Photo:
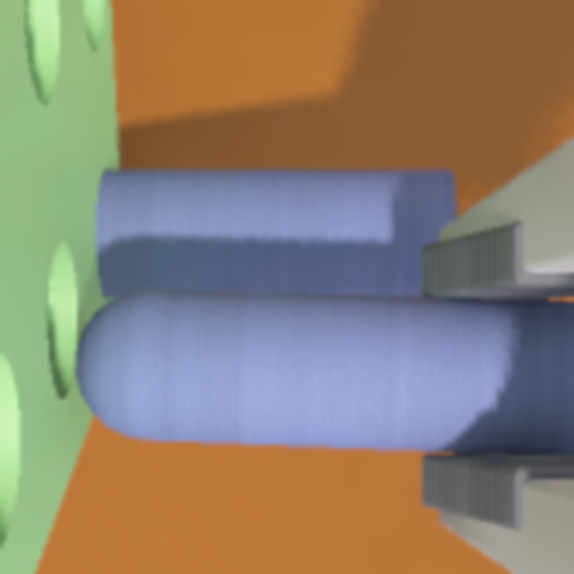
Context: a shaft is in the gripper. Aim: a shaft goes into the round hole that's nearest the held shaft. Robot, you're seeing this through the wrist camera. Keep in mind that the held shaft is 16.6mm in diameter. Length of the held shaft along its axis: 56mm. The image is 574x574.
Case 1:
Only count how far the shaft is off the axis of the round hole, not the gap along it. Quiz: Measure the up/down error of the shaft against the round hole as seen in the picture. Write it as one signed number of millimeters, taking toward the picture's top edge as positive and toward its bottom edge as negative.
-4.5 mm
